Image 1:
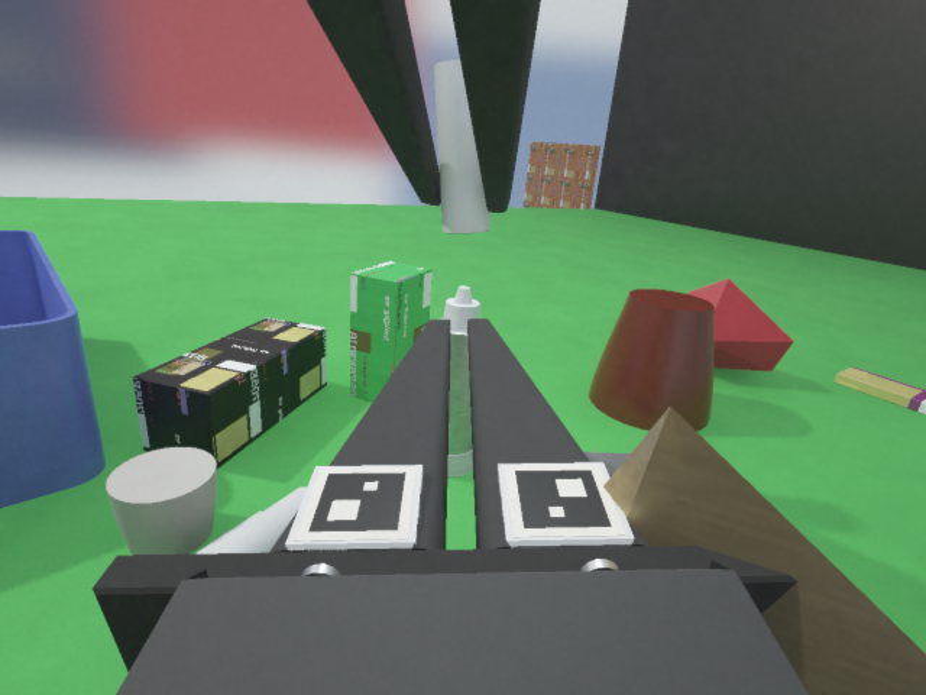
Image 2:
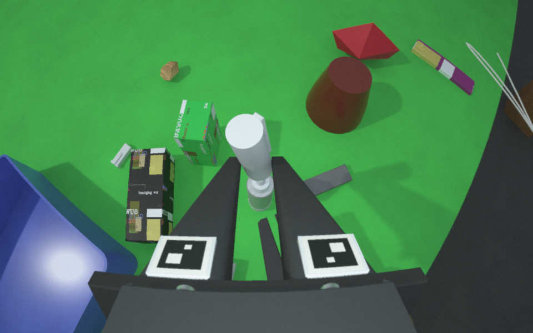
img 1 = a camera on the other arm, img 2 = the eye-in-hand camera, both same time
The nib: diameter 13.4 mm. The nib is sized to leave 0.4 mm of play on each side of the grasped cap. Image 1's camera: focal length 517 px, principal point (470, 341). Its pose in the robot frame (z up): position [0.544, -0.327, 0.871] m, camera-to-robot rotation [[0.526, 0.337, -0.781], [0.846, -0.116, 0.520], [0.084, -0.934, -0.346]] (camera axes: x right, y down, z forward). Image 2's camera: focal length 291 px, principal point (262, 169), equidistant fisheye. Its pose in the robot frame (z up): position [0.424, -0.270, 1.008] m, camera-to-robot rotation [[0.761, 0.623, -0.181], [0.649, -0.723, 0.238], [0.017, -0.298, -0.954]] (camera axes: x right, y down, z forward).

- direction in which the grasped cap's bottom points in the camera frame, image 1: [0.04, 0.95, 0.31]
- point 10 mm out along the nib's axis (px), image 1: (466, 259)

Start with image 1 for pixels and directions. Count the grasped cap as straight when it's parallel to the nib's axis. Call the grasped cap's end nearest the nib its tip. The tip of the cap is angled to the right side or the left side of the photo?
It is angled to the right side.

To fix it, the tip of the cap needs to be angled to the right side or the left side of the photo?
It needs to be angled to the left side.
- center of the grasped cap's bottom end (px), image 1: (466, 231)
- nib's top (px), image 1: (464, 287)
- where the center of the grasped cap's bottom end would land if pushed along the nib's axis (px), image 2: (258, 176)
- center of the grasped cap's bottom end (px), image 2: (258, 167)

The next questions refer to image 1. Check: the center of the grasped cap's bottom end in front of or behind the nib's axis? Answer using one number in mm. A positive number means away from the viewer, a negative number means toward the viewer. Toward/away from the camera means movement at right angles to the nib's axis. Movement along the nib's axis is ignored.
1.6
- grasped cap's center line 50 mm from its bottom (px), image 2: (244, 132)
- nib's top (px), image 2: (260, 178)

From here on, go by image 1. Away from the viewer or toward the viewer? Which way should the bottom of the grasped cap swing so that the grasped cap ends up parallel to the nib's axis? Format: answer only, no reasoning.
away
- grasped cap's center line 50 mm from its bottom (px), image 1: (460, 70)
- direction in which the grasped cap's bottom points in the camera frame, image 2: [0.11, 0.30, 0.95]
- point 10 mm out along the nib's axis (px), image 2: (260, 174)
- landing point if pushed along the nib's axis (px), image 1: (462, 286)
